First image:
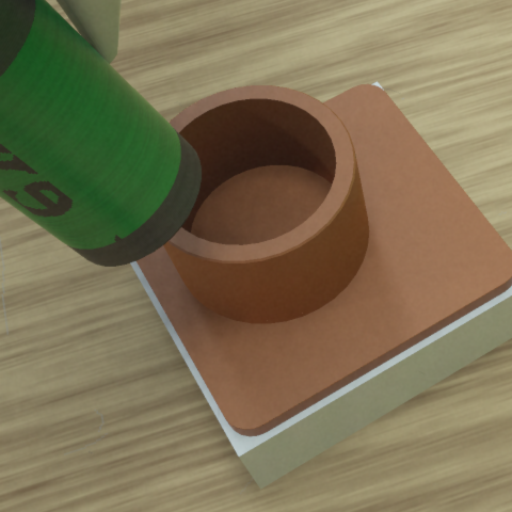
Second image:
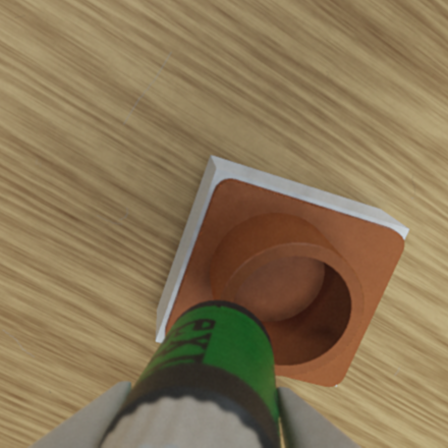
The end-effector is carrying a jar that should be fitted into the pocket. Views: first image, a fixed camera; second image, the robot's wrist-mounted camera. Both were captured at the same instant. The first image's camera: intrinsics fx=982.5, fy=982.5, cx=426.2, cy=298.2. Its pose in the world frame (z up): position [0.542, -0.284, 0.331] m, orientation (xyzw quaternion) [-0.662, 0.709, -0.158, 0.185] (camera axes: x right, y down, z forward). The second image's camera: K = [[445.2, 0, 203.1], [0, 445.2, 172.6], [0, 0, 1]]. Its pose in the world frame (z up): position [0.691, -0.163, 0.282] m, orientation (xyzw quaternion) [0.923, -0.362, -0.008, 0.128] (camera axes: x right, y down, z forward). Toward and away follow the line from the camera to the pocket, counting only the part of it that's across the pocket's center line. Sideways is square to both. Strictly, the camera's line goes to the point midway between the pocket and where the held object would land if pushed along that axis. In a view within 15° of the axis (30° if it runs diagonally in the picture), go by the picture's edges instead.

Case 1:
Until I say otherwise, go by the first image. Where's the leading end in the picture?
(142, 204)
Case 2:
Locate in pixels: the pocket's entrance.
(247, 168)
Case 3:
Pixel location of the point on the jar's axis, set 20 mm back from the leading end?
(71, 144)
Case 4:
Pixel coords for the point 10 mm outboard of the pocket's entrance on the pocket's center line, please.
(237, 140)
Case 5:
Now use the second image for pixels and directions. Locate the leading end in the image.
(219, 351)
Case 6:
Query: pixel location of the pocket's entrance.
(292, 312)
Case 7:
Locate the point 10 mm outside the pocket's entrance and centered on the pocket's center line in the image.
(301, 331)
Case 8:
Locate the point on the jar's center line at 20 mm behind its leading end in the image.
(211, 383)
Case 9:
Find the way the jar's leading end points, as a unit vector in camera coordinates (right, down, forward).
[0.12, 0.04, 0.99]
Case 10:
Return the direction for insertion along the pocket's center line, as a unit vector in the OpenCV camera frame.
[-0.08, -0.24, 0.97]
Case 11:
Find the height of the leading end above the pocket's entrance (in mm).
16.3
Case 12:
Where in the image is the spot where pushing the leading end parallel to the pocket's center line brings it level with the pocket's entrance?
(213, 318)
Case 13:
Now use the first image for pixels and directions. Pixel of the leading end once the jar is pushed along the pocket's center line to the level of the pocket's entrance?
(167, 249)
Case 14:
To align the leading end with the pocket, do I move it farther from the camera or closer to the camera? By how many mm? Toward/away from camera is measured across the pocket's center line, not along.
11.1 mm farther
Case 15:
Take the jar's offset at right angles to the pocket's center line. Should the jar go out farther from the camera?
Yes
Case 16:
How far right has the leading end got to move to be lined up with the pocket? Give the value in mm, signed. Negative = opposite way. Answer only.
21.9
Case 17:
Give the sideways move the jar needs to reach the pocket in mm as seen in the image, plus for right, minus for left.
+21.9 mm
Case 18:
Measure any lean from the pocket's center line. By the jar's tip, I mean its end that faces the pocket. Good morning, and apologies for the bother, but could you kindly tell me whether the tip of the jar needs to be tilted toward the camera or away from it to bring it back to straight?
Away
